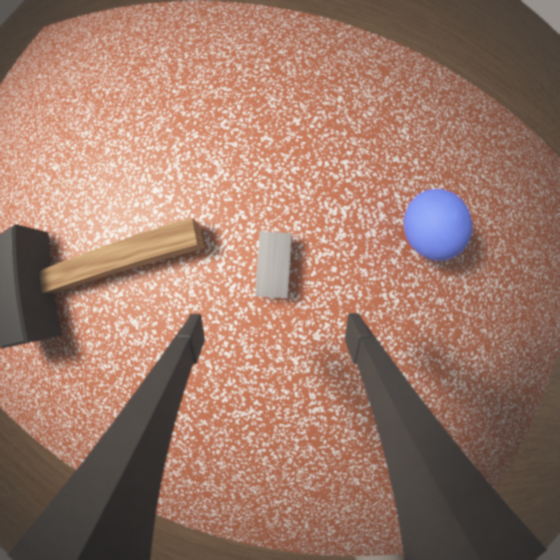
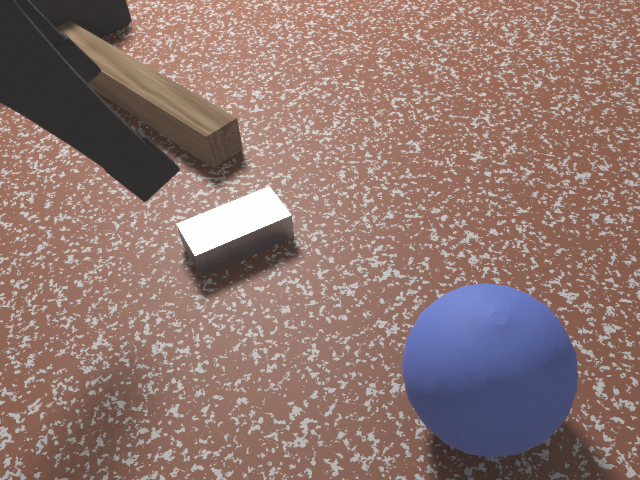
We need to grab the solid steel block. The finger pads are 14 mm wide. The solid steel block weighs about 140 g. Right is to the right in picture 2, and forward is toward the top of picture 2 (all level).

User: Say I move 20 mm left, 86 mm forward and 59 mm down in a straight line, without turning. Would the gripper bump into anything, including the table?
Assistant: No.
